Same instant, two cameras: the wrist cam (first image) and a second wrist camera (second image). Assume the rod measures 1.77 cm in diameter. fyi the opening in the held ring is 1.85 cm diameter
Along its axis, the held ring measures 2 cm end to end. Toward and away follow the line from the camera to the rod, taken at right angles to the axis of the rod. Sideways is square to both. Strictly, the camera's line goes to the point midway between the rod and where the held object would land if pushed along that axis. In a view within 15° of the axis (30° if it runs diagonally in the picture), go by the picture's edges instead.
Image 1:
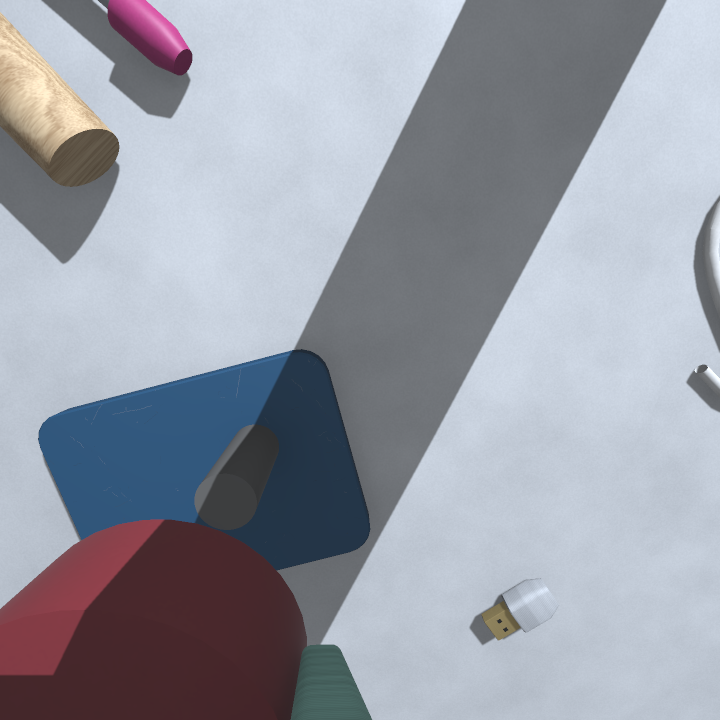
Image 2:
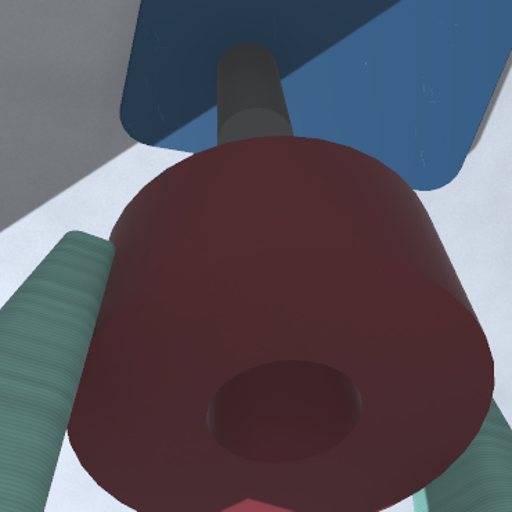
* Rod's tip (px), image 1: [225, 502]
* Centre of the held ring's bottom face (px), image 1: [167, 648]
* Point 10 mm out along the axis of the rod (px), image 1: [214, 523]
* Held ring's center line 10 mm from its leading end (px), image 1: [138, 704]
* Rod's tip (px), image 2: [255, 142]
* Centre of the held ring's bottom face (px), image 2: [272, 274]
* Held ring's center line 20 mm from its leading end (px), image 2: [284, 412]
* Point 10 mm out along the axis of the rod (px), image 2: [258, 168]
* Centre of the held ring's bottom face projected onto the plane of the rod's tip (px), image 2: [255, 127]
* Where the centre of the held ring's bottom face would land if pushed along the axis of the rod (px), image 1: [233, 512]
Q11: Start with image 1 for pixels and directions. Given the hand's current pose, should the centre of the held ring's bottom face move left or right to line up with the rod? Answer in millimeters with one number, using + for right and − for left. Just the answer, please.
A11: -3
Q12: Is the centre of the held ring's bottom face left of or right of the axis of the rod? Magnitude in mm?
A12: Right, 3 mm
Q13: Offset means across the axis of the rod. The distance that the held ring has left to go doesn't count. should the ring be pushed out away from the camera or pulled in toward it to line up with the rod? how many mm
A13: pulled in toward the camera, 2 mm
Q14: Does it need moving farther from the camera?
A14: No.
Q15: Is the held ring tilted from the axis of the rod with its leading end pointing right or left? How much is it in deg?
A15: Right, 1°
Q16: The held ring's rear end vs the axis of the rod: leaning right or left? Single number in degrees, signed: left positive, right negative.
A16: 1
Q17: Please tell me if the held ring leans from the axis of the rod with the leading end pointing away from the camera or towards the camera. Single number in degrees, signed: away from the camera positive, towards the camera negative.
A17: 3
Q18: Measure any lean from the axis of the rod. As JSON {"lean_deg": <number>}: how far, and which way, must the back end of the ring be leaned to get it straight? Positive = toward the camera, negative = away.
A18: {"lean_deg": -3}
